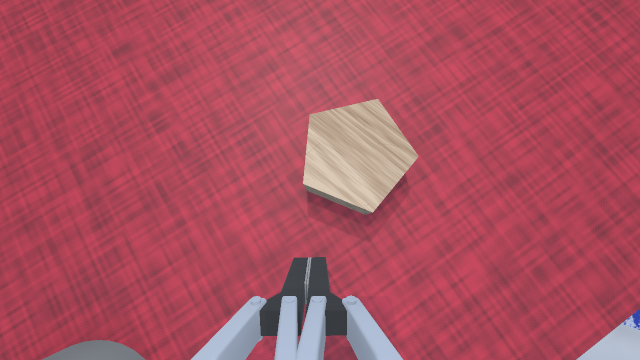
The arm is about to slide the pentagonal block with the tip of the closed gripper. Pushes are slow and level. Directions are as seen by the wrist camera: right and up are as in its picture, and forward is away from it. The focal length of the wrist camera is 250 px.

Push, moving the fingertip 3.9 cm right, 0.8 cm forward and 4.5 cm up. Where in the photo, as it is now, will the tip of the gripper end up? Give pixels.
(368, 194)

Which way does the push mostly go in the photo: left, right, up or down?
up

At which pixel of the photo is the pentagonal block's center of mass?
(353, 158)

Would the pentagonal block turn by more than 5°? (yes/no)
yes

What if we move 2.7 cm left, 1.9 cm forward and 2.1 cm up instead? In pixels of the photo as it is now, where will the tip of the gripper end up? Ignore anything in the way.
(272, 227)
